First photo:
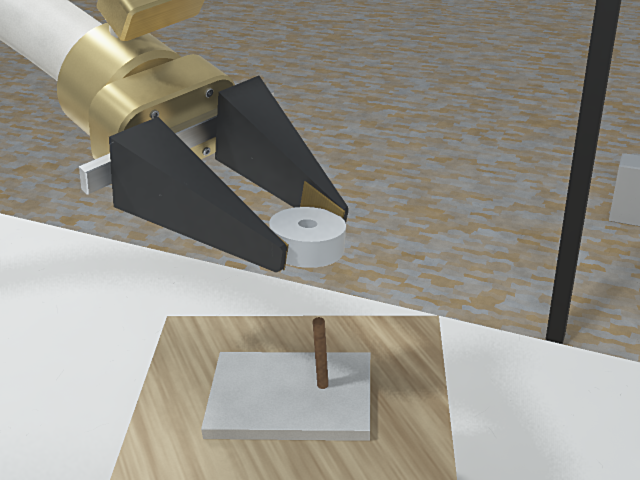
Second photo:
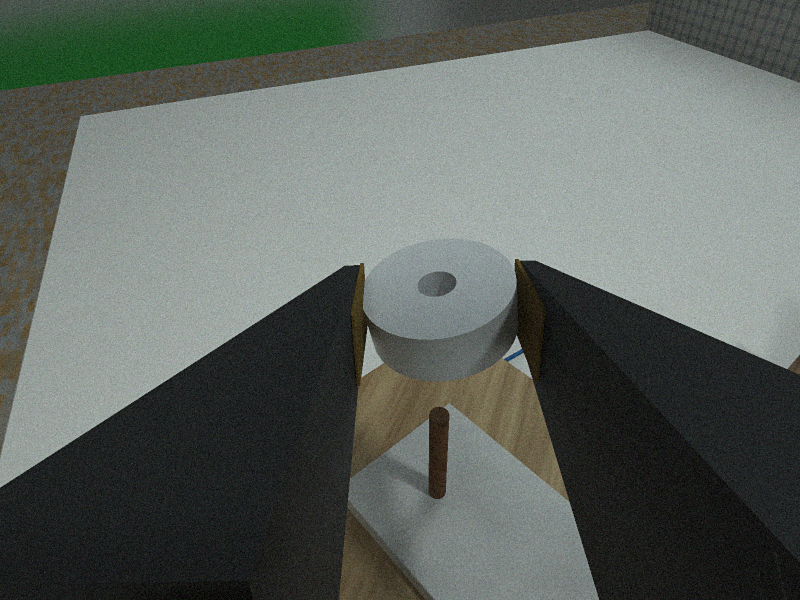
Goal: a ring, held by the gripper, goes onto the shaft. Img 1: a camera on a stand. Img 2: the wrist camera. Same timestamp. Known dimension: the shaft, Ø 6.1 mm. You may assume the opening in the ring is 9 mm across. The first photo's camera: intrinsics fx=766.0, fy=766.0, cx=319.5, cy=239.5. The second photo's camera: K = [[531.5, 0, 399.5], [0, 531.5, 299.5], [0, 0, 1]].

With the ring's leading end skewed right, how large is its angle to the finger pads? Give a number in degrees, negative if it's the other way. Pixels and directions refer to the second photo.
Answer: 8
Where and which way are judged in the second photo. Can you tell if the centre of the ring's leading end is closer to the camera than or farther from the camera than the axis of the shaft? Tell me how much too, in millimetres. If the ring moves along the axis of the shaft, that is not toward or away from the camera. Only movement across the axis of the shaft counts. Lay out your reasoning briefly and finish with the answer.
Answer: The second photo: leading end at (444, 325), shaft at (439, 414)
The first photo: leading end at (306, 249), shaft at (318, 321)
Let g be the gap along the axis, d the offset away from the second photo's camera, and s the offset to the right in the second photo
s ≈ 0.6 mm
In the second photo it looks 21.2 mm out along the axis: 0.6 g + 0.8 d = 21.2
In the first photo it looks 33.9 mm out along the axis: 0.77 g - 0.5 d - 0.4 s = 33.9
Solving: g = 41.4 mm, d = -4.5 mm
=> Closer, 4.5 mm
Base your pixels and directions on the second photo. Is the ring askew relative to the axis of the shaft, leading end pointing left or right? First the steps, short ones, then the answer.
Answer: Leading end at (444, 325)
10 mm back along its center line: (438, 294)
If it were straight, that would be at (445, 294)
The difference has a component of 6.3 px left
At about 4.35 px/mm, that's 6.3 / 4.35 = 1.4 mm
Its rear end leans asin(1.4 / 10) = 8° that way, so its leading end points right
=> Right
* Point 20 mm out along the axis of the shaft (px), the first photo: (316, 289)
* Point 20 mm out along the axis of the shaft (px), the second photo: (440, 370)
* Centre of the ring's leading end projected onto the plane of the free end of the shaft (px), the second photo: (440, 428)
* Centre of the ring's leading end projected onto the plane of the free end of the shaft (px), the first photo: (311, 317)
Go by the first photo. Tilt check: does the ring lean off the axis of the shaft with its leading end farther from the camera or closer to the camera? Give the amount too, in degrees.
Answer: Closer, 6°
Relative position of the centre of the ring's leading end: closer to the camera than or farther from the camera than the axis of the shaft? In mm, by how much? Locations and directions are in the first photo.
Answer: Farther, 3.4 mm
